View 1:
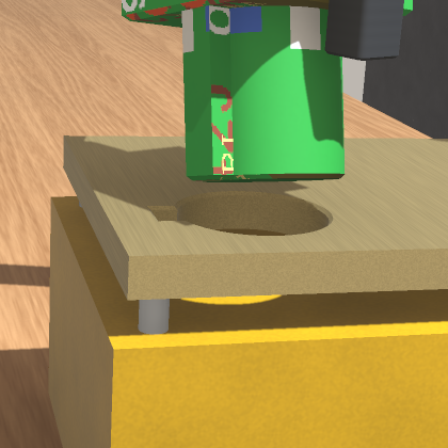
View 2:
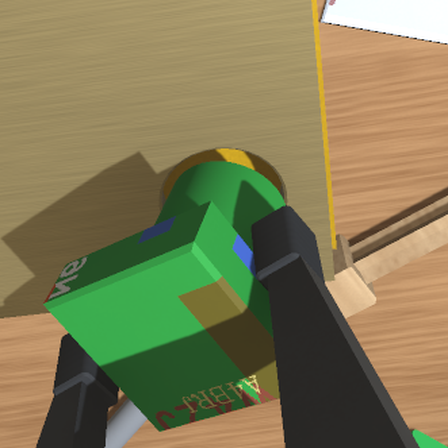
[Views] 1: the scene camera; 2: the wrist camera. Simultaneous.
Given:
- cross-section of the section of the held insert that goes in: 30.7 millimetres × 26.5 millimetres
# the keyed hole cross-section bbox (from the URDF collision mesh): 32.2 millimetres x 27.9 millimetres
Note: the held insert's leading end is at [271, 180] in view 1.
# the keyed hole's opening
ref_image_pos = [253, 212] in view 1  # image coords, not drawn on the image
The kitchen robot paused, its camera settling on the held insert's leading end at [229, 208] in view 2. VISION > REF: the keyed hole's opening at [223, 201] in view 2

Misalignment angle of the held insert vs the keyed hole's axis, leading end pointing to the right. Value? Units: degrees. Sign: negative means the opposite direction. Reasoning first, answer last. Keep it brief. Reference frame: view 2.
Leading end at [229, 208]
30 mm back along its center line: [192, 302]
If it were straight, that would be at [235, 300]
The difference has a component of 43.8 px to the left
At about 5.19 px/mm, that's 43.8 / 5.19 = 8.4 mm
Its rear end leans asin(8.4 / 30) = 16° that way, so its leading end points to the right
So: 16

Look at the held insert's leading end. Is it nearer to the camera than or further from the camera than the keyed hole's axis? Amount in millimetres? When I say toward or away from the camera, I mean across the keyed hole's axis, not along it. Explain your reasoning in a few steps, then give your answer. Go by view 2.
View 2: leading end at [229, 208], keyed hole at [223, 201]
View 1: leading end at [271, 180], keyed hole at [253, 212]
Let g be the gap along the axis, d the offset away from view 2's camera, and s the offset to the right in view 2
s ≈ 1.3 mm
In view 2 it looks 1.5 mm out along the axis: 0.58 g + 0.81 d = 1.5
In view 1 it looks 6.0 mm out along the axis: 0.96 g - 0.06 d - 0.27 s = 6.0
Solving: g = 6.4 mm, d = -2.8 mm
So: Nearer, 2.8 mm

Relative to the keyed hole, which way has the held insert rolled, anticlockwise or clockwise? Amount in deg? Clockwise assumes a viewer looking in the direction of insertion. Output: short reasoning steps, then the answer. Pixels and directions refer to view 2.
Across its leading end, its midline runs from [190, 159] to [266, 255]
Matched to the keyed hole, that would run from [220, 153] to [237, 259]
So it's rolled about 29° anticlockwise
So: Anticlockwise, 29°

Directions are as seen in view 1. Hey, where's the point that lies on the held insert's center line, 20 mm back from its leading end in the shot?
[269, 69]

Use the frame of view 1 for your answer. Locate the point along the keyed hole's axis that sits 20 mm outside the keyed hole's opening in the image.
[260, 104]

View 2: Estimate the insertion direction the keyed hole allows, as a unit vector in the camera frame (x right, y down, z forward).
[0.00, -0.51, 0.86]

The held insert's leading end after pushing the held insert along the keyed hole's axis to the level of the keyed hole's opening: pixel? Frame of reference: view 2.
[227, 191]

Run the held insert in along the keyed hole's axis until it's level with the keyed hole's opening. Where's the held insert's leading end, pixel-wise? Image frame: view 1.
[269, 214]

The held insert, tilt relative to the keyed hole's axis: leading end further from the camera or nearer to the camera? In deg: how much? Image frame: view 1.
Nearer, 16°

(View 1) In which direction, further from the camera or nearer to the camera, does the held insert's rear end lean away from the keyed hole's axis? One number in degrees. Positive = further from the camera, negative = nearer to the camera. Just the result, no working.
16
